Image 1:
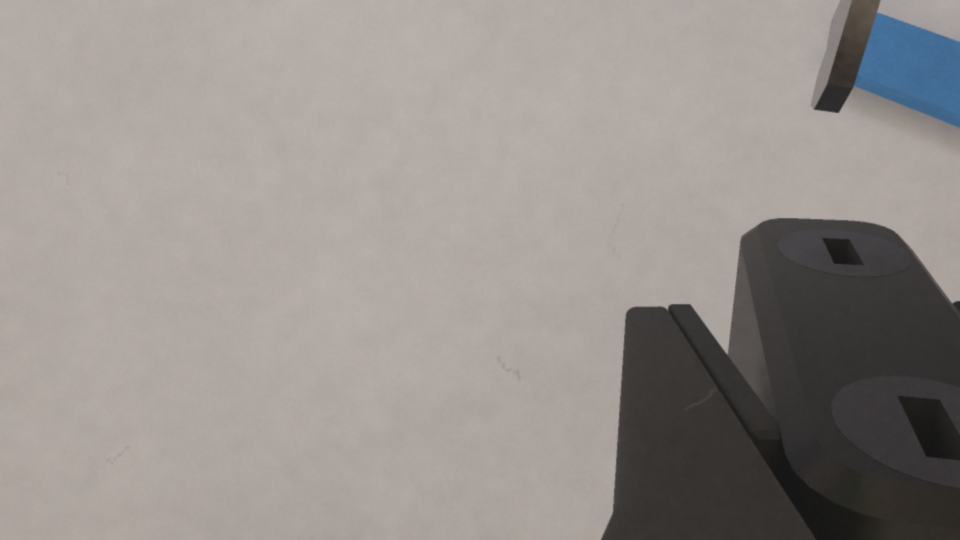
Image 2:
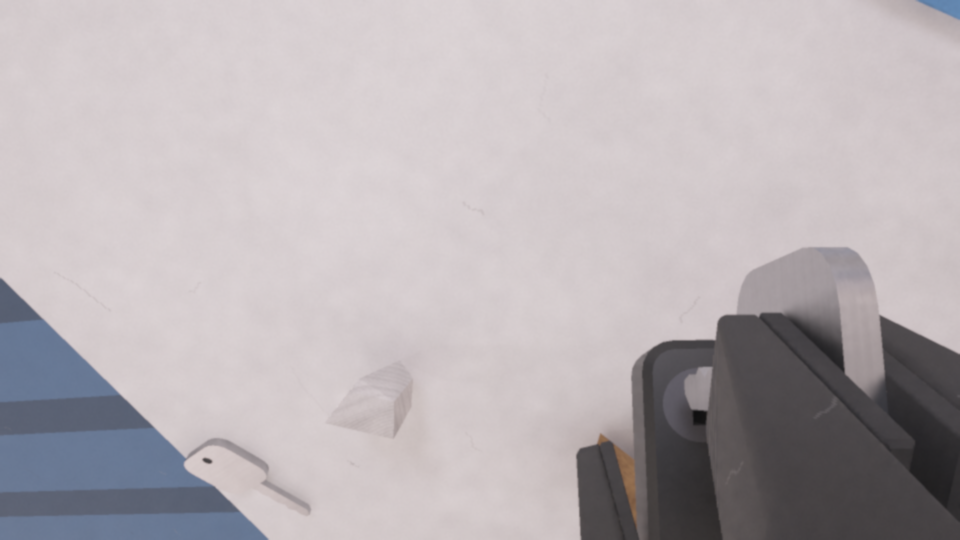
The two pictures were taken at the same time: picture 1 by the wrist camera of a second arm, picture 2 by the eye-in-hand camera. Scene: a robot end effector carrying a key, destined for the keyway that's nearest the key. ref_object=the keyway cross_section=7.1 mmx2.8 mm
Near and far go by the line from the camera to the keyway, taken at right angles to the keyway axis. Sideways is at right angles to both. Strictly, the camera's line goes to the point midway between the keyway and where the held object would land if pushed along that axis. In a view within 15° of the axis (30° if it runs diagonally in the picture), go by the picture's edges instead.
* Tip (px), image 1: [824, 109]
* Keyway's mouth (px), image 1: [842, 251]
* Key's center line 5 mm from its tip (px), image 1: [839, 59]
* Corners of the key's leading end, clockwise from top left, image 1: [810, 105], [834, 108], [838, 113], [813, 109]
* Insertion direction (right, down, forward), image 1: [0.04, 0.91, 0.41]
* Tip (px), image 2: [692, 386]
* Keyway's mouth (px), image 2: [700, 404]
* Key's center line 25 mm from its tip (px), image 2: [750, 385]
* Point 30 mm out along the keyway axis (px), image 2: [734, 407]
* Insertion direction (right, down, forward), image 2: [0.13, 0.17, 0.98]
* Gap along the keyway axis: 14.3 mm
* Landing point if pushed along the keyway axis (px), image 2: [680, 387]
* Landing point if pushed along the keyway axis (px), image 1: [804, 239]
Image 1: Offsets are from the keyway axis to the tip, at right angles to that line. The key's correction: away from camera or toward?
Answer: Toward the camera.
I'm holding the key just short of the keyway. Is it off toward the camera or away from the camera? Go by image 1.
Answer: It's off away from the camera.
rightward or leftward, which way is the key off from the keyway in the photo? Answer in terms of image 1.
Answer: leftward
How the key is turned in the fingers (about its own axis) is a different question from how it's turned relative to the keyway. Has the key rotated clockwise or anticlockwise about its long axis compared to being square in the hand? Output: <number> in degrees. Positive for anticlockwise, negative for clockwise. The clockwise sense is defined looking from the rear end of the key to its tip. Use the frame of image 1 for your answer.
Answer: 0
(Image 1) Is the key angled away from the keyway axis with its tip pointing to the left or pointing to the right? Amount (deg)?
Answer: 8 degrees left
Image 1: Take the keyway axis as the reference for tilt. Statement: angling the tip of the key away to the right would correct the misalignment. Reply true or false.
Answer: true
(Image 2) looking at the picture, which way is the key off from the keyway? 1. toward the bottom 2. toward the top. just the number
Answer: 2
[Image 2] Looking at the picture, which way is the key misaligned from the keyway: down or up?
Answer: Up
